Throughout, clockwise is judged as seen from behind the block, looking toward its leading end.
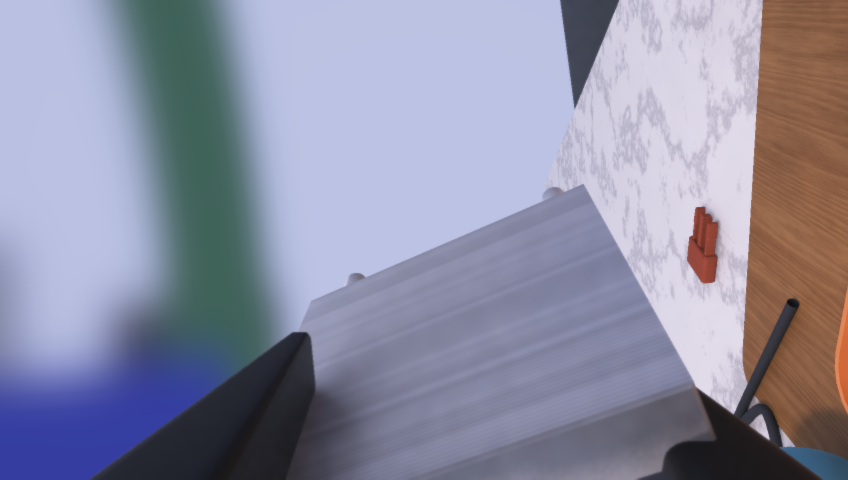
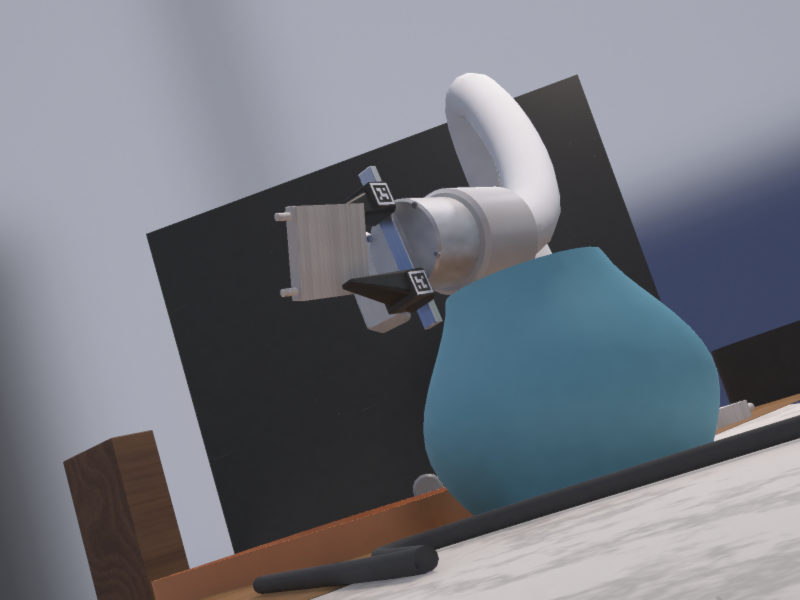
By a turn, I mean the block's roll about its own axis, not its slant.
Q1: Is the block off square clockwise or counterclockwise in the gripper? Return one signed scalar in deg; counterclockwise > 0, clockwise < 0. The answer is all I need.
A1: 25
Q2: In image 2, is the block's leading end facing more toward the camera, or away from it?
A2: toward
